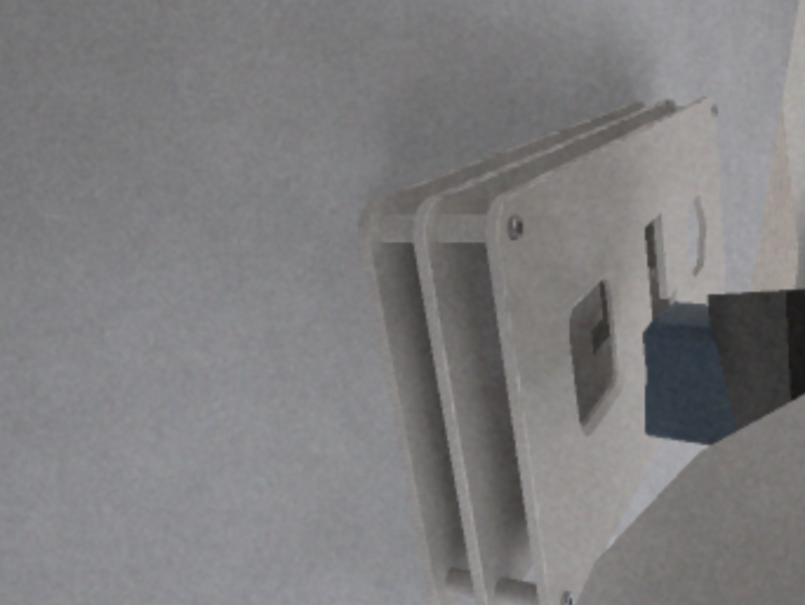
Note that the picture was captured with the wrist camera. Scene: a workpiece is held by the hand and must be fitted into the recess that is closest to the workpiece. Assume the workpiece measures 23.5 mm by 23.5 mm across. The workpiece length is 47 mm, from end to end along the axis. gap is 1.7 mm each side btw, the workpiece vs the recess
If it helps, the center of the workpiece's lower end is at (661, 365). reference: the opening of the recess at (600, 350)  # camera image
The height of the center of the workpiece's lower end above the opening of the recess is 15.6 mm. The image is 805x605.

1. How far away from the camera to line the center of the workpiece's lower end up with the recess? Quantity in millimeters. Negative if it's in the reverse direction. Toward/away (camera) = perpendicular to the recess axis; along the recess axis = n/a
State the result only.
5

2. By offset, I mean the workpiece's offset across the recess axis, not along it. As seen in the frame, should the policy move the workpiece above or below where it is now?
Above

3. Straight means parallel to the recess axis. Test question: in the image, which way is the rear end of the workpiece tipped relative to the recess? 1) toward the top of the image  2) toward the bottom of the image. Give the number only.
2

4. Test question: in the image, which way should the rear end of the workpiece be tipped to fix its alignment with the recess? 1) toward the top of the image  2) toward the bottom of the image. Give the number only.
1

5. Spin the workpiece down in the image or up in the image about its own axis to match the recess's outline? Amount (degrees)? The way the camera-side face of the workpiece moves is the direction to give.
Down, 8 deg

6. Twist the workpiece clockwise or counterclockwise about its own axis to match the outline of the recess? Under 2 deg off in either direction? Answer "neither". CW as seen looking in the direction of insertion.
Counterclockwise

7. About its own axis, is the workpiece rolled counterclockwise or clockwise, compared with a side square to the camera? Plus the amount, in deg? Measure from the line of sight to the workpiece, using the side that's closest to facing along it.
Counterclockwise, 18 deg
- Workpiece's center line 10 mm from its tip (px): (708, 371)
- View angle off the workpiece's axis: 76 deg
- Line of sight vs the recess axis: 69 deg
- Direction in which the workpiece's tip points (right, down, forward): [-0.93, -0.07, 0.36]
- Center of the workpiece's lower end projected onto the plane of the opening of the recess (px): (591, 361)
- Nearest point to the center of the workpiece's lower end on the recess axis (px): (668, 354)
